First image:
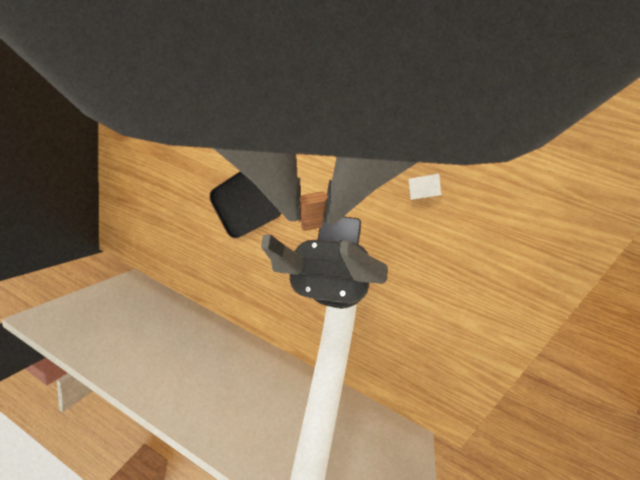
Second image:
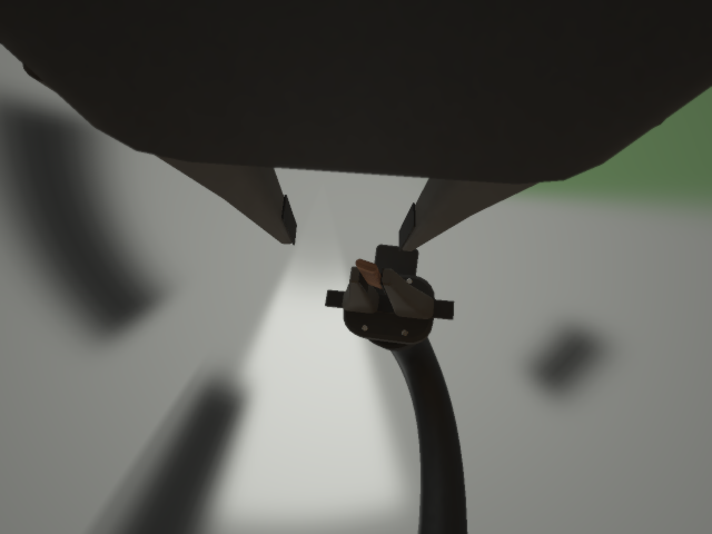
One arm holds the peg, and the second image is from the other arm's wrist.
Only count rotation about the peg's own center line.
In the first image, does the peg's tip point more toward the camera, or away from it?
Away
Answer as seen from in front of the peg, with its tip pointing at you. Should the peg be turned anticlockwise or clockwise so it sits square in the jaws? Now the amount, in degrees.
15.4° anticlockwise
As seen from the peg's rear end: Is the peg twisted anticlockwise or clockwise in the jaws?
Anticlockwise
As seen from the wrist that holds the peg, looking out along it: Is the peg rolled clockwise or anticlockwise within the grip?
Anticlockwise
